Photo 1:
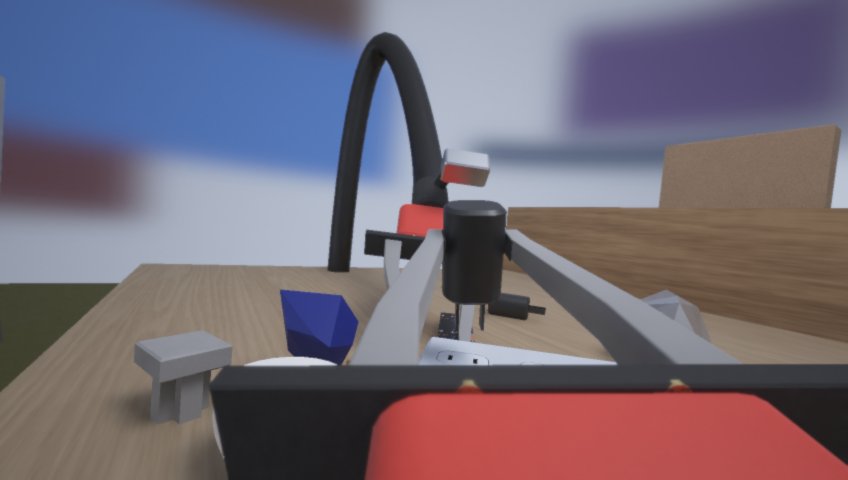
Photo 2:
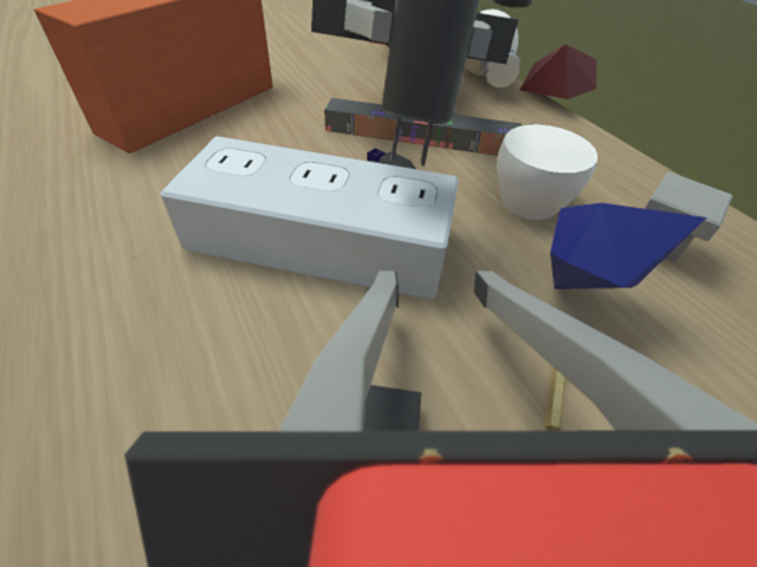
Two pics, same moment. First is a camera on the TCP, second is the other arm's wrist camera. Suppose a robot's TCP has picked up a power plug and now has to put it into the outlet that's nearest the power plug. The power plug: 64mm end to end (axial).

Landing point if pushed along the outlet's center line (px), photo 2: (404, 193)

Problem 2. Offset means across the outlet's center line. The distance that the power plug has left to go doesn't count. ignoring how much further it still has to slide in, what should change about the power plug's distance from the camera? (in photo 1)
make it closer

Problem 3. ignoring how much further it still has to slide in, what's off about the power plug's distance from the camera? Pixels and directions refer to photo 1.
it's too far
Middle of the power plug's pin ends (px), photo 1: (468, 327)
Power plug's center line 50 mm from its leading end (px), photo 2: (432, 24)
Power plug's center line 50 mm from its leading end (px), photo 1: (473, 233)

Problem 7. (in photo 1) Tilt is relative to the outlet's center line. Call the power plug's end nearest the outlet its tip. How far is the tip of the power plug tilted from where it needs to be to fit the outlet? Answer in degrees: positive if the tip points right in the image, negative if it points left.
+3°

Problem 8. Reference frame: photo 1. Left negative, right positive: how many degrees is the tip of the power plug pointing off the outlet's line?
3°
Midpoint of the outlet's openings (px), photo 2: (408, 191)
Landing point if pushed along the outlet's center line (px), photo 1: (465, 358)
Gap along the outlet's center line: 16 mm

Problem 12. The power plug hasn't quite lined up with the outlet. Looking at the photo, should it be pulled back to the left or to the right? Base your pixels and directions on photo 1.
It should be pulled back to the left.

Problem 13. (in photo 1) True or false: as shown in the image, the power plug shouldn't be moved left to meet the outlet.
False

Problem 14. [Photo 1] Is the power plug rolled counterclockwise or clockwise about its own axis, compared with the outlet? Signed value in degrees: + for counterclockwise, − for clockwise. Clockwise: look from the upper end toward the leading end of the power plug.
11
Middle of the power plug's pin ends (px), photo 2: (407, 162)
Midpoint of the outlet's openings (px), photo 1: (462, 359)

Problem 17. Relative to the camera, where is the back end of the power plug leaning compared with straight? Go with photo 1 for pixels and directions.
Toward the camera

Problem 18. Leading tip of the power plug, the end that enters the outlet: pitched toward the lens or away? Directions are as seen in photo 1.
Away
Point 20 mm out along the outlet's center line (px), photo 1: (466, 320)
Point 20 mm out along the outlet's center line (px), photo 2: (412, 151)

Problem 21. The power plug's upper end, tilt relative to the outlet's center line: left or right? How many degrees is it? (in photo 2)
Right, 4°

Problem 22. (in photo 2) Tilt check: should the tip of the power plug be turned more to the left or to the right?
right
